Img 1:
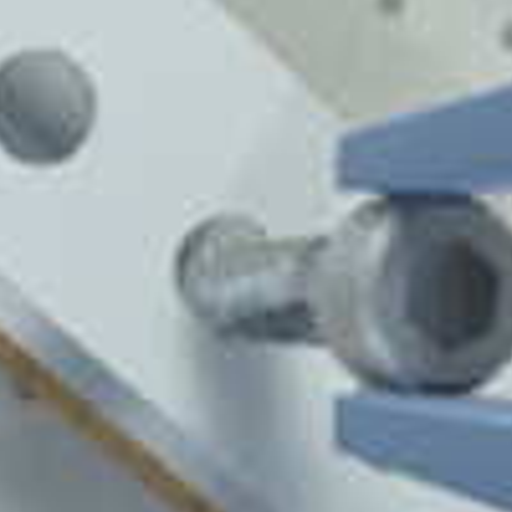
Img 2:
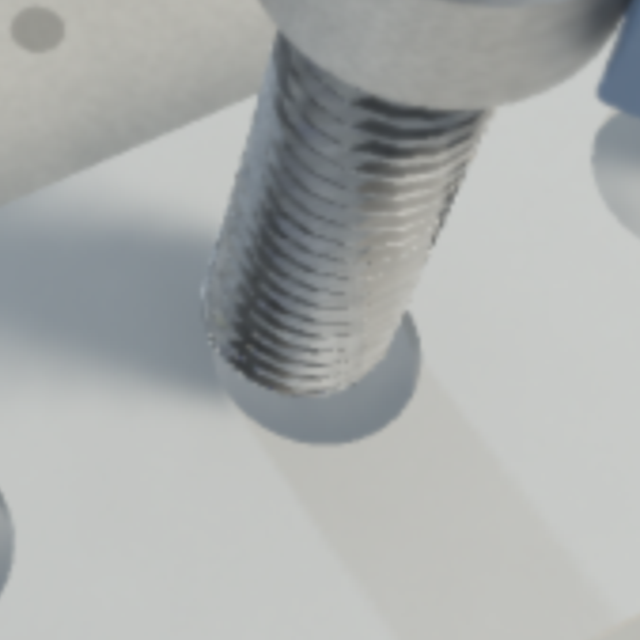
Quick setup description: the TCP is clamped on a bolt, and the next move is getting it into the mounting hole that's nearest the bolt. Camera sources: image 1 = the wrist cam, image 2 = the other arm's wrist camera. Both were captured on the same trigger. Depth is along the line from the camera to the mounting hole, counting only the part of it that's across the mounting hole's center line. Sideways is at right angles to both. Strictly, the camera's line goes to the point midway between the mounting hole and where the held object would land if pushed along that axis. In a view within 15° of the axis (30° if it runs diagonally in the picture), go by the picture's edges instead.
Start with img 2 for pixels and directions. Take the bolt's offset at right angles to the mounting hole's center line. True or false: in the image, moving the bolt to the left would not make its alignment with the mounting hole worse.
False
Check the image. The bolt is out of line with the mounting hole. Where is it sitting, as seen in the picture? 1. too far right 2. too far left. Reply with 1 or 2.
2
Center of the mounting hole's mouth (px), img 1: (226, 271)
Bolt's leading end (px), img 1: (230, 288)
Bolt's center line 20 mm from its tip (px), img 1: (323, 290)
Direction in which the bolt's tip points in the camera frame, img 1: [-0.43, -0.02, 0.90]
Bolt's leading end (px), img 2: (295, 313)
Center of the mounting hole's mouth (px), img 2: (316, 347)
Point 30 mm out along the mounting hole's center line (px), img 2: (439, 39)
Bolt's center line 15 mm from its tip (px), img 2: (348, 171)
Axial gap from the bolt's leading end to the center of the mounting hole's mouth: 0.0019 m
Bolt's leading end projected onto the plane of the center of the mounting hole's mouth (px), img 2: (289, 329)
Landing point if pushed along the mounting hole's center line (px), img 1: (222, 287)
